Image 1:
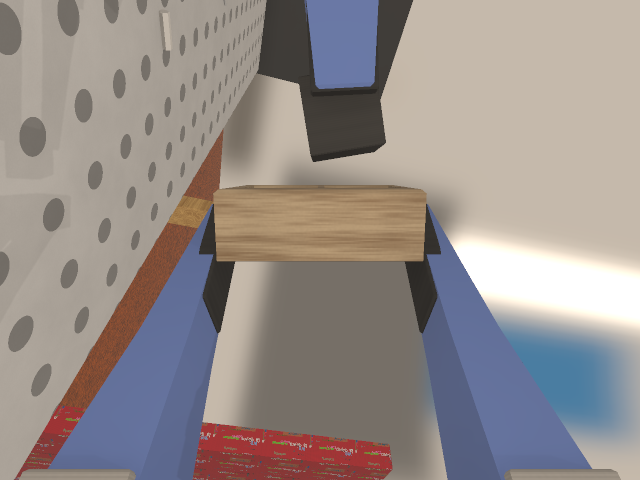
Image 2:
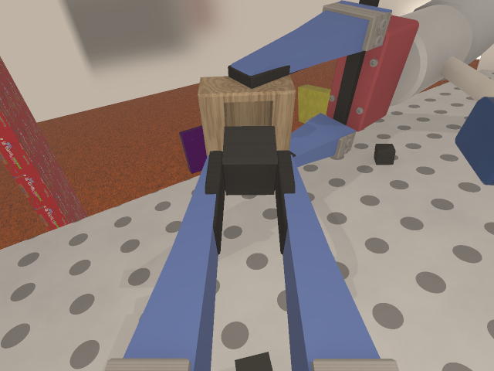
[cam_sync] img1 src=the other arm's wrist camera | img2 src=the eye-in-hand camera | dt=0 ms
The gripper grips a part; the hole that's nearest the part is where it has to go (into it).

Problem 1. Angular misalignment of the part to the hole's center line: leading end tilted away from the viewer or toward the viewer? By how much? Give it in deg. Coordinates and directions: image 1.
2° toward
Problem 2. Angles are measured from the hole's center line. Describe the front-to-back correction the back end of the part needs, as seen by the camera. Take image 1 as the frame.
Leaning toward the camera
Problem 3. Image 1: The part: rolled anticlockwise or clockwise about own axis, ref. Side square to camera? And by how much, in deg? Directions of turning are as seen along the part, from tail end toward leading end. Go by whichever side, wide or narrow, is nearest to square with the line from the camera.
5° anticlockwise
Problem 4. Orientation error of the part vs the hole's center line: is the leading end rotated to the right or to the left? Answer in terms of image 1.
right
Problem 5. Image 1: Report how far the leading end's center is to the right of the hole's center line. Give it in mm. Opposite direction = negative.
-5
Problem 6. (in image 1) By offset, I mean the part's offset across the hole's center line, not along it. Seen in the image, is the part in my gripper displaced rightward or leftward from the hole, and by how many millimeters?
Leftward, 5 mm
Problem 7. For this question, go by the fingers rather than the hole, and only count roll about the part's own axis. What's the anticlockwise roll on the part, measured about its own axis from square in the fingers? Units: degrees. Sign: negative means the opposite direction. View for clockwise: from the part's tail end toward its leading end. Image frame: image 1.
0
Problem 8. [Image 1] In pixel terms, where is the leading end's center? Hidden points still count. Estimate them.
[345, 154]
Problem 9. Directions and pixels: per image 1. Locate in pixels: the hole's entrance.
[359, 186]
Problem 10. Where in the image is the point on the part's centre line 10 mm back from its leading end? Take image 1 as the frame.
[341, 122]
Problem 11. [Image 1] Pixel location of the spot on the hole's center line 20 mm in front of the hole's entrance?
[360, 122]
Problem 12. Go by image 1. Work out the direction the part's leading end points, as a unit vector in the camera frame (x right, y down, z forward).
[0.16, 0.98, 0.13]
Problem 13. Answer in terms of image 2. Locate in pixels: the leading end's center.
[249, 143]
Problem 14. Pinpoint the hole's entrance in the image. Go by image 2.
[248, 123]
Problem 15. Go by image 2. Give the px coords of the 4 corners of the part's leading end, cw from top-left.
[224, 125], [274, 125], [271, 158], [227, 159]
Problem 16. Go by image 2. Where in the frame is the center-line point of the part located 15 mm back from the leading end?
[249, 167]
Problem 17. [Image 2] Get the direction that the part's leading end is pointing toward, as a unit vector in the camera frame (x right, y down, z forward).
[-0.01, -0.80, 0.60]
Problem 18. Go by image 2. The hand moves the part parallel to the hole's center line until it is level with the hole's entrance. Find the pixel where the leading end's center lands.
[248, 131]
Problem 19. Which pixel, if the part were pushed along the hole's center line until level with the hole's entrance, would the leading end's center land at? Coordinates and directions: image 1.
[345, 186]
